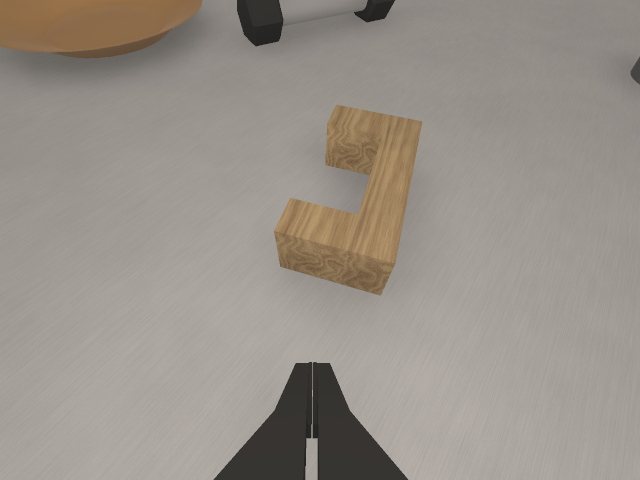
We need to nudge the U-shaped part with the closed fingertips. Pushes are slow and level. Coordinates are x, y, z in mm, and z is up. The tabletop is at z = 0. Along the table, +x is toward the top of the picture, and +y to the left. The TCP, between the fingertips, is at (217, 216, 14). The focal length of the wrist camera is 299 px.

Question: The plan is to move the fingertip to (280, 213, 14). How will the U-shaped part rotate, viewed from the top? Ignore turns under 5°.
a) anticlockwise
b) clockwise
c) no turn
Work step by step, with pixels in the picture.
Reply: The push goes from (312, 368) to (319, 232).
In the picture, it goes mostly up.
The center of mass is at (366, 191).
The push's line passes left of the center of mass.
Pushing up, left of the center of mass, turns it clockwise.
Answer: b
